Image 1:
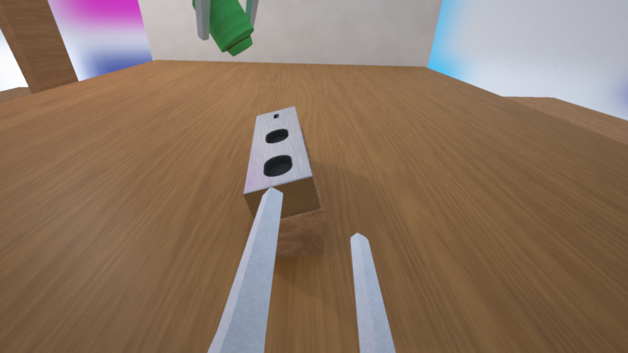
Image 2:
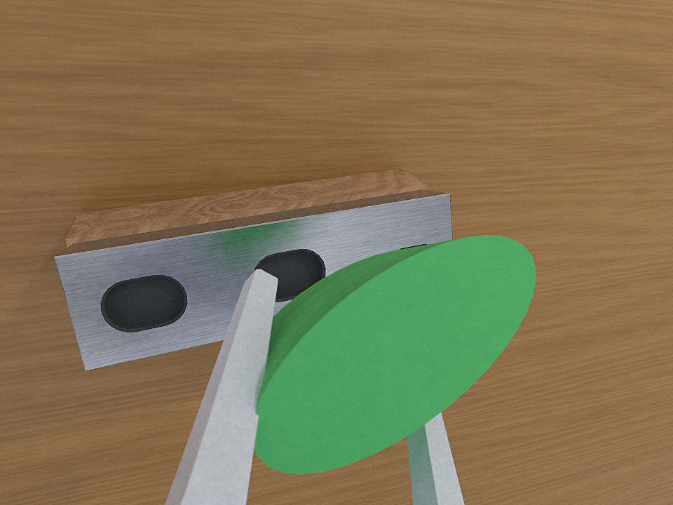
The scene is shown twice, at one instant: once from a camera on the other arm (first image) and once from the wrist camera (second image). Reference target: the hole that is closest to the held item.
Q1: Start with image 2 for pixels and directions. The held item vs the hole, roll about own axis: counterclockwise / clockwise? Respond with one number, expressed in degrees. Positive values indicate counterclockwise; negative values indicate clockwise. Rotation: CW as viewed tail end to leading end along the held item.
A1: 19
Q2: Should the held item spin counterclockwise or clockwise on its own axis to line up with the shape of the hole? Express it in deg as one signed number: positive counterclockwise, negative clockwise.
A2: -19
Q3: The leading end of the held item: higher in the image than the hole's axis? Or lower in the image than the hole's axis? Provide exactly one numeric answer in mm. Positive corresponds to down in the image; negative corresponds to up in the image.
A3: -4.8
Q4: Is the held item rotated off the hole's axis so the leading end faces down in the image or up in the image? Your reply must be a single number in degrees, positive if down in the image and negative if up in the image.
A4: 16
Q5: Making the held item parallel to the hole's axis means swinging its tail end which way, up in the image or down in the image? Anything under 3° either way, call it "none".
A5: Down
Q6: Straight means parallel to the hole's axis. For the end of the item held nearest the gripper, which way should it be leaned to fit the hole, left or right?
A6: left
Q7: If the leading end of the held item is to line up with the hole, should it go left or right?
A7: Right
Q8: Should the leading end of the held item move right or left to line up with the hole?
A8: Right
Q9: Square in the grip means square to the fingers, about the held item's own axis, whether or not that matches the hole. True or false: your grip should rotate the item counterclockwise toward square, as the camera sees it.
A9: True
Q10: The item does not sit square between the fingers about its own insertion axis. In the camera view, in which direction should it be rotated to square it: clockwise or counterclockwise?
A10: Counterclockwise
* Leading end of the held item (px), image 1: [242, 50]
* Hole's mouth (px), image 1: [276, 135]
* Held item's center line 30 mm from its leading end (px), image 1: [216, 5]
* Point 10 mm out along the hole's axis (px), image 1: [273, 124]
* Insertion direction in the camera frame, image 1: [0.21, 0.83, 0.52]
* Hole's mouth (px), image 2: [290, 275]
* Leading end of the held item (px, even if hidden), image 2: [337, 325]
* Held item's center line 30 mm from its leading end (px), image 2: [393, 338]
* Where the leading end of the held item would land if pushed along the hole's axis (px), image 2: [286, 263]
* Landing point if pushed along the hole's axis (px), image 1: [271, 137]
